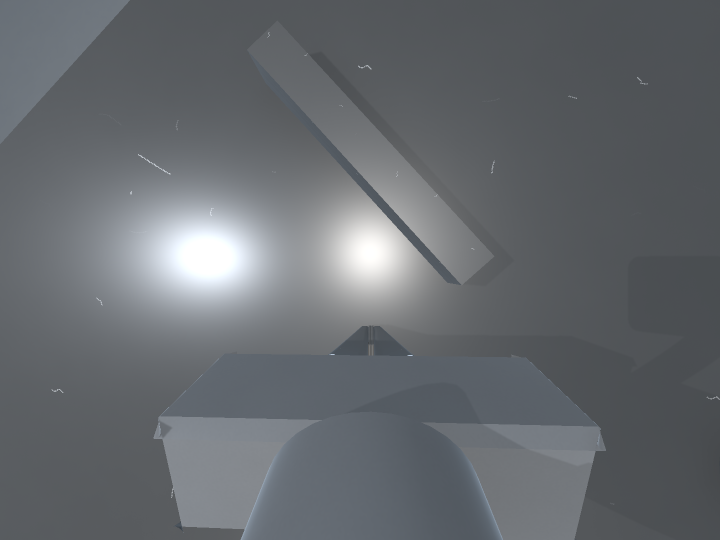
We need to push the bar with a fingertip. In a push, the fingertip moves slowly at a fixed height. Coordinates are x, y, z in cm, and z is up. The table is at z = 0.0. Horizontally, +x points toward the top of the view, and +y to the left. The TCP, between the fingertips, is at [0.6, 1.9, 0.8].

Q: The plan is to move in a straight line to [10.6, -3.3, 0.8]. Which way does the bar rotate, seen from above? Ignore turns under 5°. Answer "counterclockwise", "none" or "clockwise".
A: counterclockwise
